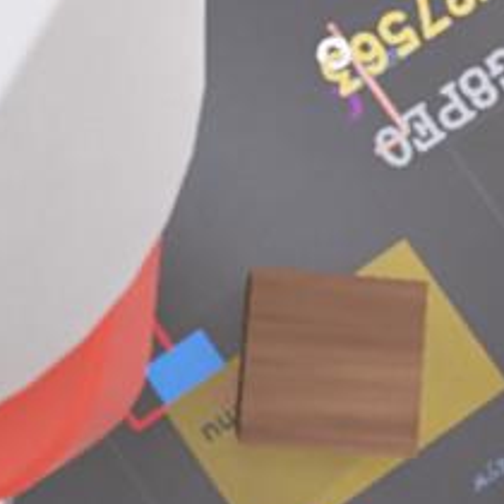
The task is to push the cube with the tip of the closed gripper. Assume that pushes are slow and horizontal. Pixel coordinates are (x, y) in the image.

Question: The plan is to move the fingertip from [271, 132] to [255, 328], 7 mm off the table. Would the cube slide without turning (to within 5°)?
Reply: No.

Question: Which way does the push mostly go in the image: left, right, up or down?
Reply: down
